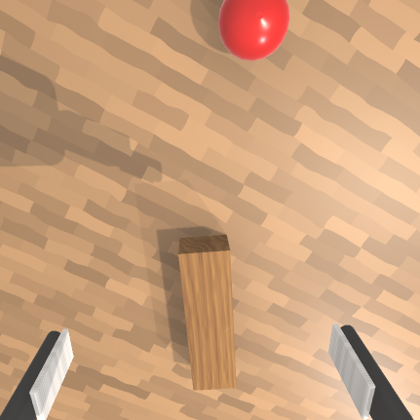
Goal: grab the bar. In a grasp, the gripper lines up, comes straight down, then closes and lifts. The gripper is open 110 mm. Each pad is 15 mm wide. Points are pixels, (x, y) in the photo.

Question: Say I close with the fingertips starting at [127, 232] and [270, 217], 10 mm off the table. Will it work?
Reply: No.
